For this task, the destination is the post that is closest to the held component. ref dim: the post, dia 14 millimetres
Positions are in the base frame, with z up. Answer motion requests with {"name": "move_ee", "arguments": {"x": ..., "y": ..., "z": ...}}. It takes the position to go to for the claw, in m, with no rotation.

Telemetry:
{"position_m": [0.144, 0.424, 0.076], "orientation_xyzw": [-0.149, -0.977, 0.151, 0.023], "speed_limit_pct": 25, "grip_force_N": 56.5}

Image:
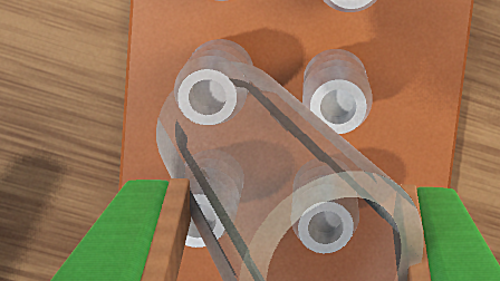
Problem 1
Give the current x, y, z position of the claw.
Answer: [0.144, 0.424, 0.076]
